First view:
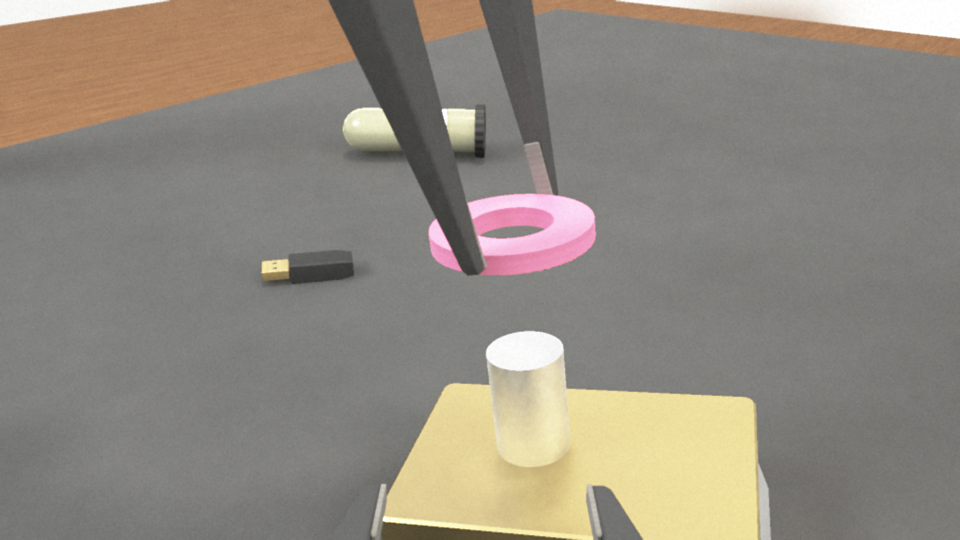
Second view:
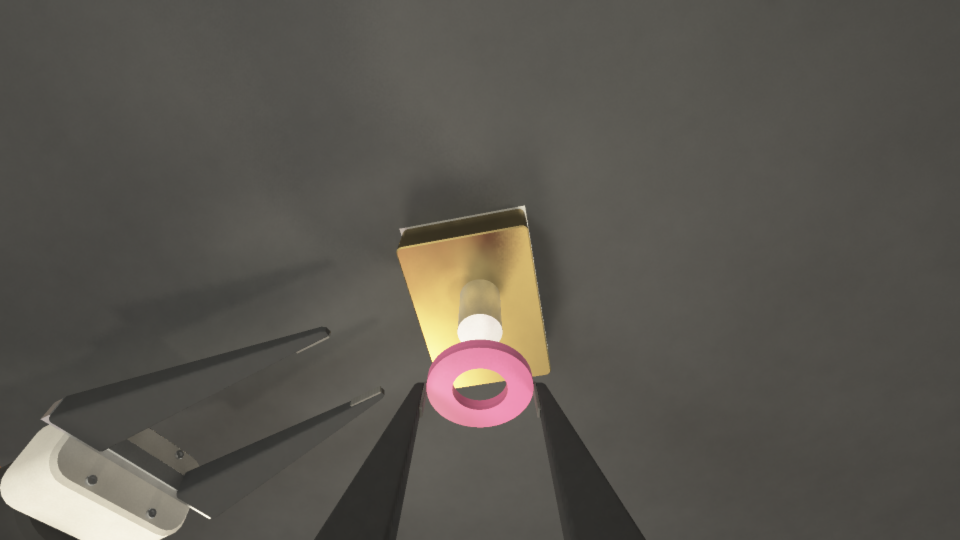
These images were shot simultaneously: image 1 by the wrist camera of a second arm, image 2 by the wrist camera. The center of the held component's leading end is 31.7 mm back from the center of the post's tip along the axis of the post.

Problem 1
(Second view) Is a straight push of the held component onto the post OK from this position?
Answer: Yes. It's lined up and straight, so guide it straight on.
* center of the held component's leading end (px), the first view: (512, 241)
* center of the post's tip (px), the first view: (524, 350)
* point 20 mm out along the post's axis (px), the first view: (517, 283)
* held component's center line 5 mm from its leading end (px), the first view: (511, 223)
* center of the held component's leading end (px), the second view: (479, 380)
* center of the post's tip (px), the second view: (479, 332)
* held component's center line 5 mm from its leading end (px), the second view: (480, 389)
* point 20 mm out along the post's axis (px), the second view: (479, 361)
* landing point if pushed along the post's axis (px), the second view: (479, 332)
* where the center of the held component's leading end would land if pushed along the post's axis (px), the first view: (523, 350)
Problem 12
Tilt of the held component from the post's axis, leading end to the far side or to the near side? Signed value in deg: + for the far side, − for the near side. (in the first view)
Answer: 0
